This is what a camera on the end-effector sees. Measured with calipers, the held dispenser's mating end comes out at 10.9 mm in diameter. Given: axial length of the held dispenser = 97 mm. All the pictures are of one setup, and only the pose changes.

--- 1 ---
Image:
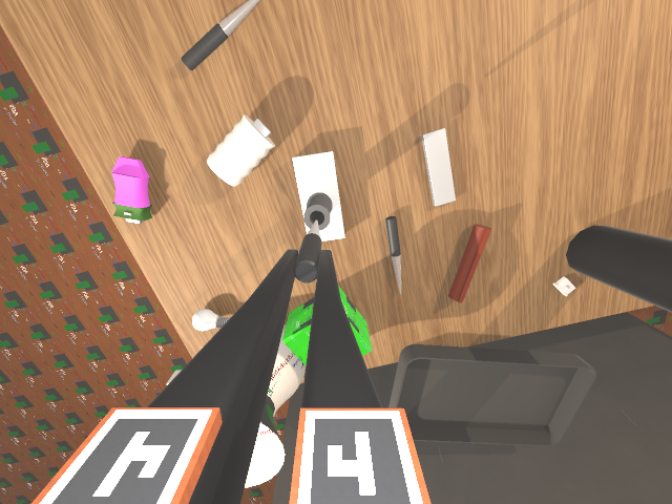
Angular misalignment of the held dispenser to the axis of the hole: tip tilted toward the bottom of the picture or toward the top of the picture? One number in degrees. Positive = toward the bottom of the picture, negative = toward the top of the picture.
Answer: 0
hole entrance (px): (317, 218)

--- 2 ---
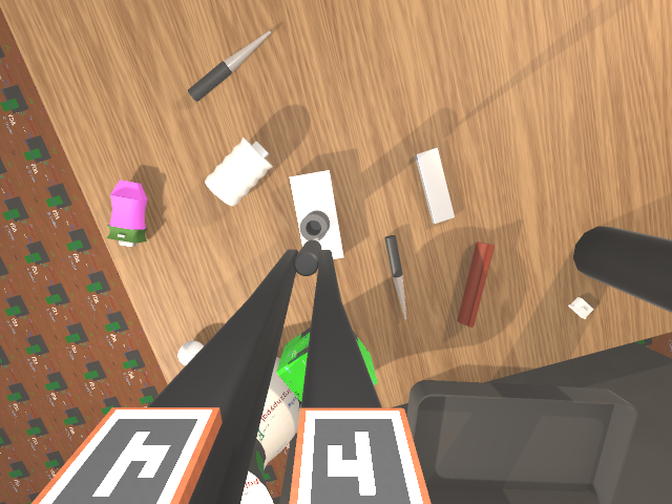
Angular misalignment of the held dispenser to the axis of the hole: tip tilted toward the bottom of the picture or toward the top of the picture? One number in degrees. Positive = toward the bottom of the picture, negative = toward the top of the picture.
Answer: 0
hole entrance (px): (313, 228)

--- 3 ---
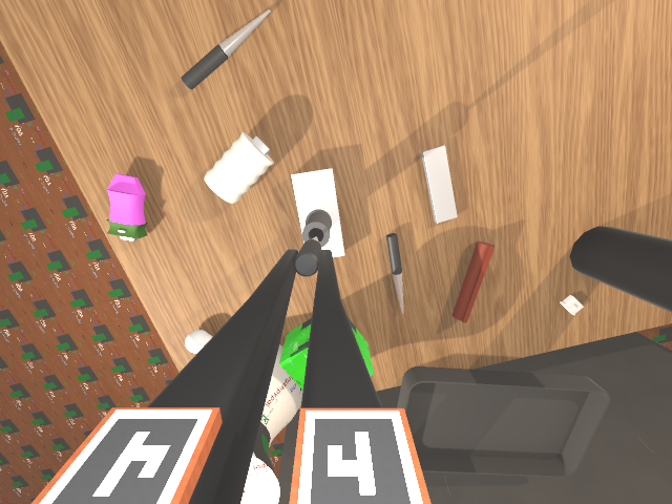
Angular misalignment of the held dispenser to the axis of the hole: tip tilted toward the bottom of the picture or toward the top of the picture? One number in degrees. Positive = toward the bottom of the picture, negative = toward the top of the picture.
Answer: 7
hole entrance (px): (316, 235)

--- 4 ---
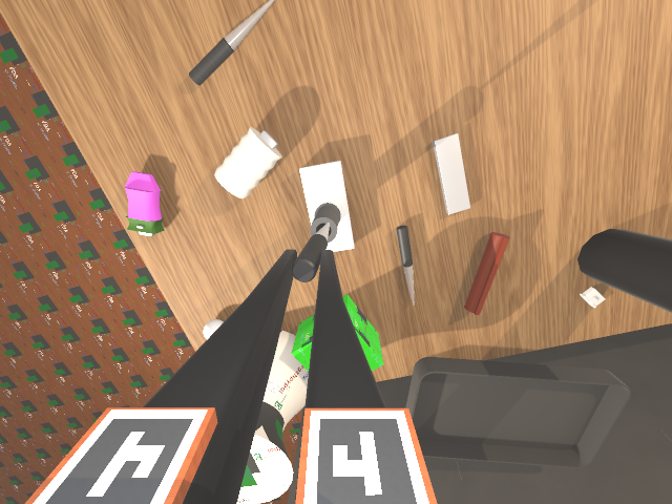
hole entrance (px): (323, 230)

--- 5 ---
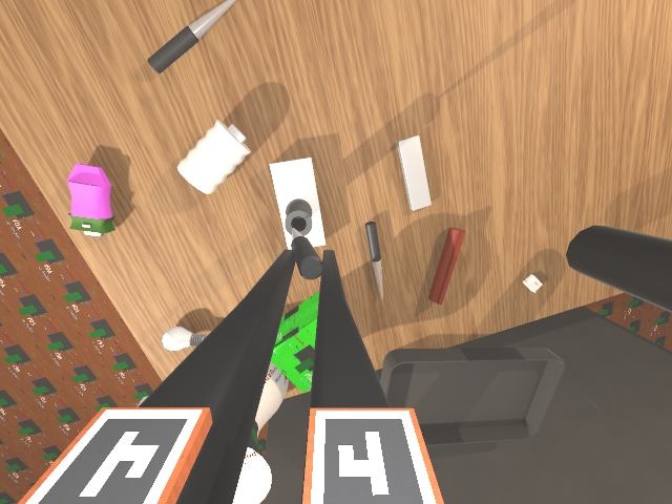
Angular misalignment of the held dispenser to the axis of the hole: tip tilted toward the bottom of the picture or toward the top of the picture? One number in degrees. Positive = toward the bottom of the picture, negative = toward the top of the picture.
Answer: 2
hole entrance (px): (298, 224)

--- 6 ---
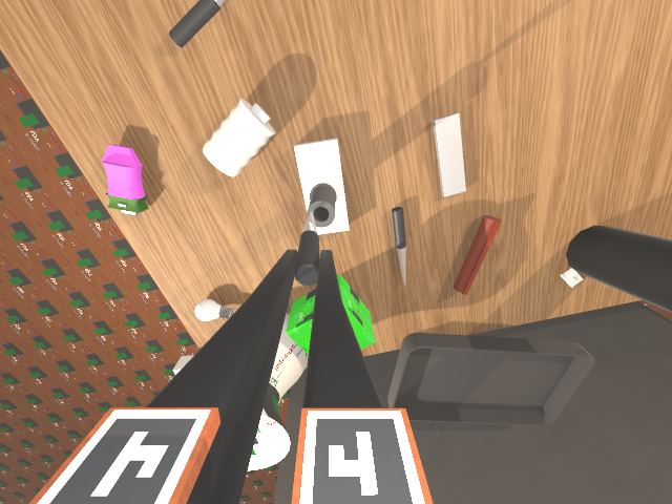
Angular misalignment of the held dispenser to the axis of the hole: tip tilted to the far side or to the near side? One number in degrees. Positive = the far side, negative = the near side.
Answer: 1
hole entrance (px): (321, 214)

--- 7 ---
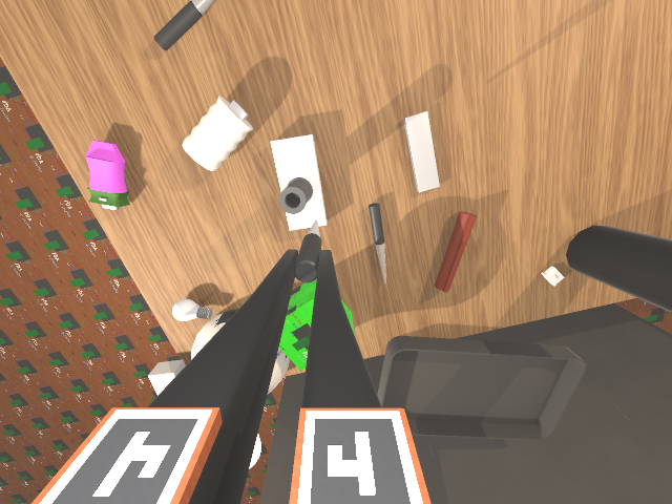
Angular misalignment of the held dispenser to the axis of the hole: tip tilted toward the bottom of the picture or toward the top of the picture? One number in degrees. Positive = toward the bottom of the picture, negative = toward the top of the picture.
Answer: 0
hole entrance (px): (292, 200)

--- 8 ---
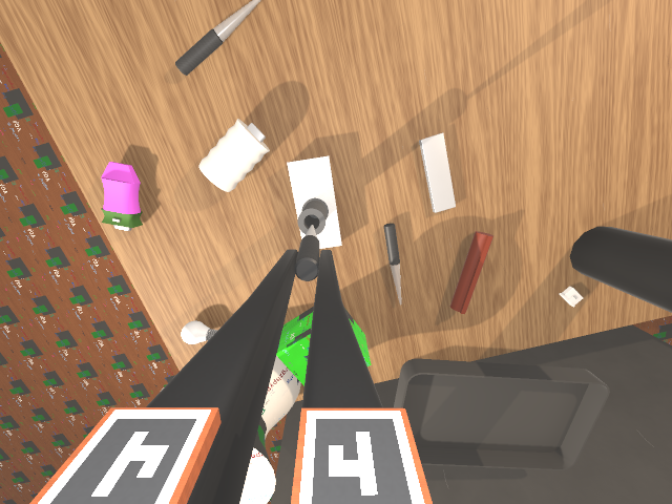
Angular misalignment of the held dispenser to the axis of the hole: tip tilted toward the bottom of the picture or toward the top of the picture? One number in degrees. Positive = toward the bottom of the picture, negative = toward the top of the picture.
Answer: 0
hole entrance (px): (311, 222)
